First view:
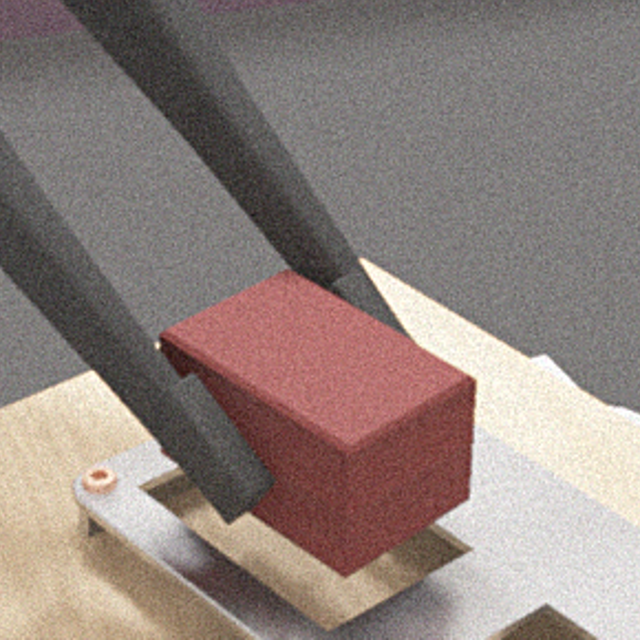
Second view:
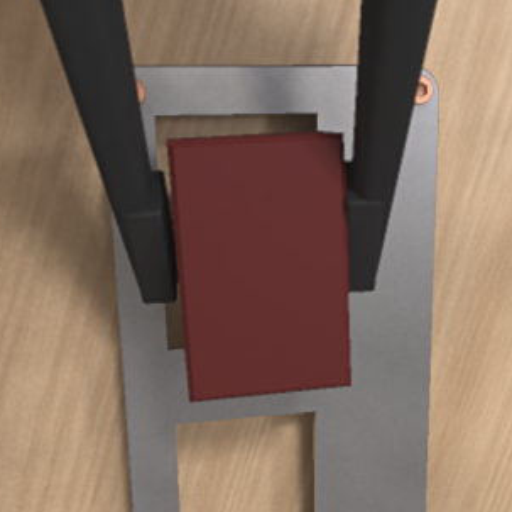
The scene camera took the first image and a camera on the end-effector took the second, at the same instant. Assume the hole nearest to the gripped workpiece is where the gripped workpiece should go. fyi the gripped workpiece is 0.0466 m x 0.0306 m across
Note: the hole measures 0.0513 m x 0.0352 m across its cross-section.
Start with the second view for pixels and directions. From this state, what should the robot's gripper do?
Swing the gripped workpiece's rear end 3° right, pivoting on its leading end. Move the gripped workpiece 1.7 mm toward the top of the picture. Then slide it straight in.
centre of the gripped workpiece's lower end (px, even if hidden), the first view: (313, 480)
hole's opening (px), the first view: (303, 517)
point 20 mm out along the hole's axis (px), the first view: (310, 424)
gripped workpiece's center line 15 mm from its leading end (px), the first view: (315, 411)
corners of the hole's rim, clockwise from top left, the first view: (135, 486), (282, 417), (475, 549), (327, 631)
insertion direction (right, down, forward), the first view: [-0.08, 0.89, 0.45]
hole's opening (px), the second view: (241, 233)
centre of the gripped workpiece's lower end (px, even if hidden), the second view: (248, 247)
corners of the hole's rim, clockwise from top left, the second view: (154, 115), (317, 112), (318, 338), (167, 350)
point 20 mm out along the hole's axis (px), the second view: (256, 247)
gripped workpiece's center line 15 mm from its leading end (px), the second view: (256, 259)
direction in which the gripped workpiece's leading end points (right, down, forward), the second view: [-0.15, -0.24, 0.96]
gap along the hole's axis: 8.9 mm
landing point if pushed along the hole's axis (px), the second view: (242, 241)
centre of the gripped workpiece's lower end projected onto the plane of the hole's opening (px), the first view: (310, 521)

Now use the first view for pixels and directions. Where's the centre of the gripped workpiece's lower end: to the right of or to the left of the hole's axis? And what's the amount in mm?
1.3 mm right

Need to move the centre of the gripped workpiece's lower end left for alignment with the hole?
yes
